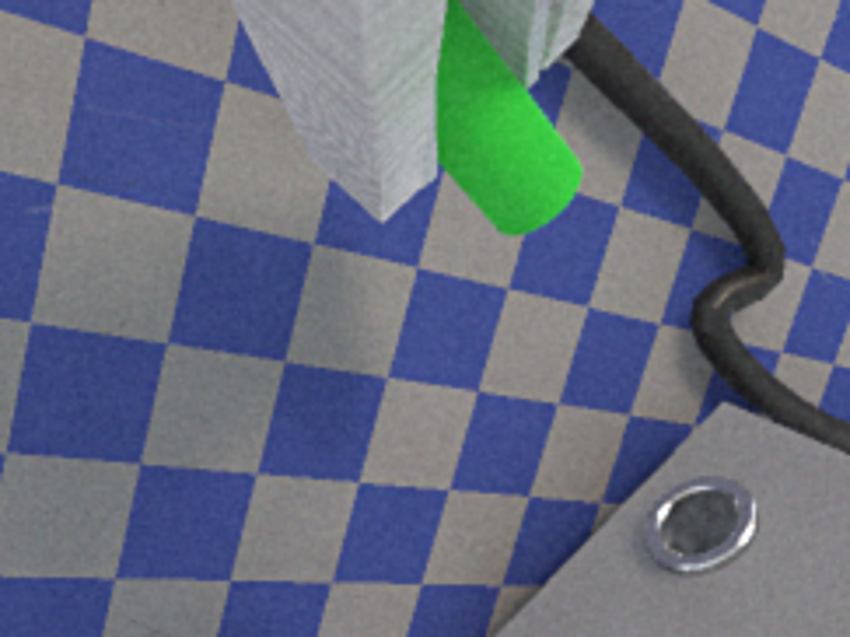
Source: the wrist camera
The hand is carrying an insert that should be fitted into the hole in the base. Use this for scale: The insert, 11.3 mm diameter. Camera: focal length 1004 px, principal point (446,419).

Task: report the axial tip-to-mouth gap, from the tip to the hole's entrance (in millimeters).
62.7 mm
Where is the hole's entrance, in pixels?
(697,519)
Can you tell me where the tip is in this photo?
(536,194)
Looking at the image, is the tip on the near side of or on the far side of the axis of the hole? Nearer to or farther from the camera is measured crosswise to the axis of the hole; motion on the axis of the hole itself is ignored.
Near side
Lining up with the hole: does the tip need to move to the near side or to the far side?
Far side
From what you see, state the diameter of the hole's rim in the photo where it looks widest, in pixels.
81 px
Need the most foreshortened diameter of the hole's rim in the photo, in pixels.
60 px
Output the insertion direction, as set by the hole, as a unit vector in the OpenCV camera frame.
[0.49, 0.65, 0.58]
